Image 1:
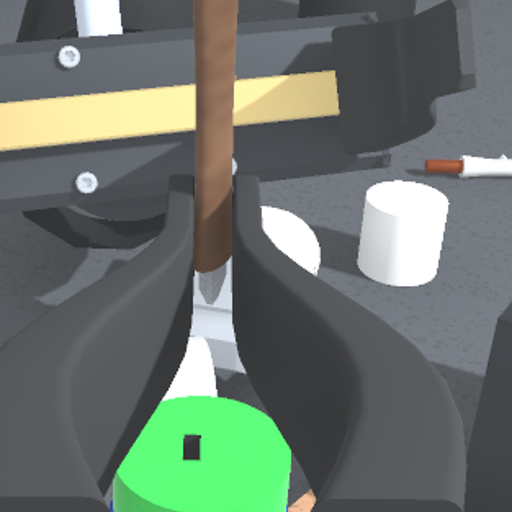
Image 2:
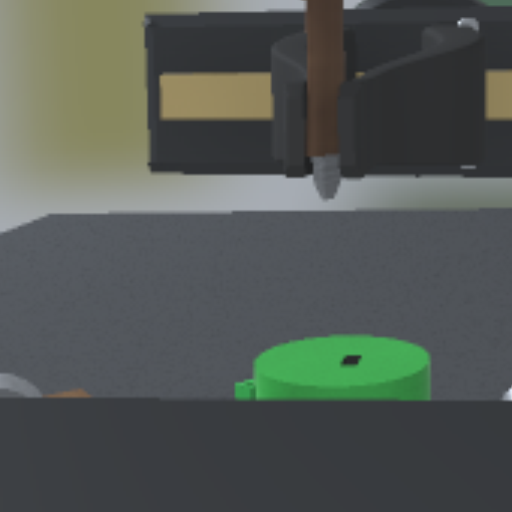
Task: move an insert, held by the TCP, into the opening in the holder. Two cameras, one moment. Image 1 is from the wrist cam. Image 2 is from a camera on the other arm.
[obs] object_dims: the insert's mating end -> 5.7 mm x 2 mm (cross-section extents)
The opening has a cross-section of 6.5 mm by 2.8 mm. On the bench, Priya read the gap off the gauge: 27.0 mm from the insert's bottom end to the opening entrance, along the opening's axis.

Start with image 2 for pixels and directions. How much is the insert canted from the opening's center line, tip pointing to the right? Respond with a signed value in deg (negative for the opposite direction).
-1
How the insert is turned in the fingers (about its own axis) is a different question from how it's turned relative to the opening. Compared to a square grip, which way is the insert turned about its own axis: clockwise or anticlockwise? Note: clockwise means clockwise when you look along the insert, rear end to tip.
clockwise
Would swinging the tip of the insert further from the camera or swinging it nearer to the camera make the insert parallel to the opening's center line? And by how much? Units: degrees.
nearer, 1°
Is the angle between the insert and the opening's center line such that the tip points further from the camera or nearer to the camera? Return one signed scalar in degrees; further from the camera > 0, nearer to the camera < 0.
1
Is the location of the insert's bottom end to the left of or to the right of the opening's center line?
left
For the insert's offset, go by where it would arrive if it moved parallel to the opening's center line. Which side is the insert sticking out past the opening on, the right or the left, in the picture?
left
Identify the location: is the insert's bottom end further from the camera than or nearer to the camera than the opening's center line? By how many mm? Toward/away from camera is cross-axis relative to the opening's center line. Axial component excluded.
nearer, 1 mm
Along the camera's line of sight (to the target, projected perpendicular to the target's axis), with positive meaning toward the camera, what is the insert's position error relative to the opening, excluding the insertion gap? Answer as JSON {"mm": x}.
{"mm": 1}
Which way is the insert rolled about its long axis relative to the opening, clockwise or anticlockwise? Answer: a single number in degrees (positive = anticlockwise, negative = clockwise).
-22
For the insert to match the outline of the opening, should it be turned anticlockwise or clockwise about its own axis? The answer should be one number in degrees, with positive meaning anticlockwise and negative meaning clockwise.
22
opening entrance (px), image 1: (191, 447)
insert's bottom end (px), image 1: (212, 300)
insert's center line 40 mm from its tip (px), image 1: (215, 30)
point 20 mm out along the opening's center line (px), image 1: (195, 345)
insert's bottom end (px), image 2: (328, 198)
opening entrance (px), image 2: (350, 360)
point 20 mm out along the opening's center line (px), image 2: (346, 240)
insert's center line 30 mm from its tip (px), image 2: (324, 10)
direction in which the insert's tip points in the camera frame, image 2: [0.02, 0.99, 0.12]
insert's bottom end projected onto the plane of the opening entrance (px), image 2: (334, 363)
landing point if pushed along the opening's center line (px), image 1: (206, 441)
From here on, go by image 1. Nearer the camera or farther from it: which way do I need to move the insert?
Nearer the camera.
